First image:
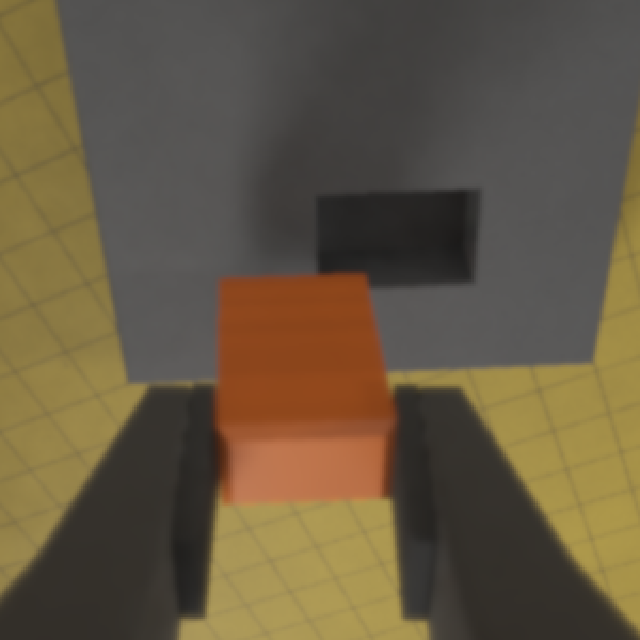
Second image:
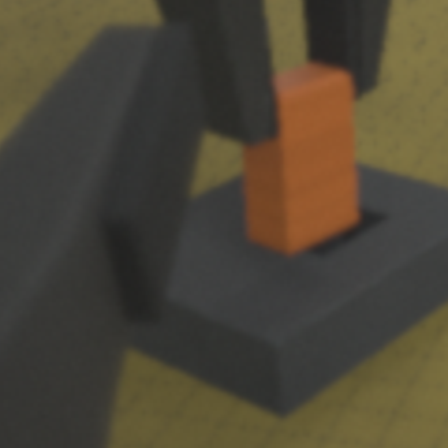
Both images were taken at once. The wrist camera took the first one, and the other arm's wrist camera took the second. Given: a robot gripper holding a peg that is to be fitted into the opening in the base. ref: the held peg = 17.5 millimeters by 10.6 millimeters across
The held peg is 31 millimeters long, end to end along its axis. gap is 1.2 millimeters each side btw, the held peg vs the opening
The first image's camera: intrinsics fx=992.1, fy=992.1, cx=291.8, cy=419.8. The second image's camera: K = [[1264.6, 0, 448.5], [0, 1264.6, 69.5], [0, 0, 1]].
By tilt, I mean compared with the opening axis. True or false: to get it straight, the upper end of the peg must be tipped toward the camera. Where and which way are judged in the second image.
True
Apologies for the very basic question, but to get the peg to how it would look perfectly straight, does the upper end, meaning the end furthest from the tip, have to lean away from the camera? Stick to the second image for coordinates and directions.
No
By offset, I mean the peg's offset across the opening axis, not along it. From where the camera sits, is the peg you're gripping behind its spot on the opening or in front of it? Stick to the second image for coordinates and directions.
In front
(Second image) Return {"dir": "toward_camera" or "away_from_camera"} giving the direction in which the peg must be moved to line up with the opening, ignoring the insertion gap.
{"dir": "away_from_camera"}
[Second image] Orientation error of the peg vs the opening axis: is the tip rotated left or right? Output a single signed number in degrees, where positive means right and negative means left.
-1
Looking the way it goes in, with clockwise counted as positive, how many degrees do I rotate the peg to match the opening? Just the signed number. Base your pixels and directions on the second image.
-2
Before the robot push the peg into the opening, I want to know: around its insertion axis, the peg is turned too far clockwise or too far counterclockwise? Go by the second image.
Too far clockwise
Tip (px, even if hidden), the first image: (291, 308)
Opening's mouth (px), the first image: (397, 241)
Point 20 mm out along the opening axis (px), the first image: (414, 331)
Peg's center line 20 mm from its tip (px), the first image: (301, 407)
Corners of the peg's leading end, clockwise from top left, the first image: (229, 281), (354, 277), (351, 333), (232, 337)
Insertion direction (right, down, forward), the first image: [-0.01, -0.63, 0.78]
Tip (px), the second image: (304, 235)
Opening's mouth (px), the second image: (332, 226)
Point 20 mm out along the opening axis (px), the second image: (325, 132)
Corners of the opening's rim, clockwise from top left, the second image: (272, 238), (341, 200), (390, 215), (322, 255)
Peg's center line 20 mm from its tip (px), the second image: (298, 133)
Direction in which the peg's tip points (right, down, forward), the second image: [0.02, 0.95, 0.30]
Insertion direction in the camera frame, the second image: [0.04, 0.94, 0.33]
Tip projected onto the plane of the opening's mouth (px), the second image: (306, 261)
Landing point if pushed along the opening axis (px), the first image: (291, 285)
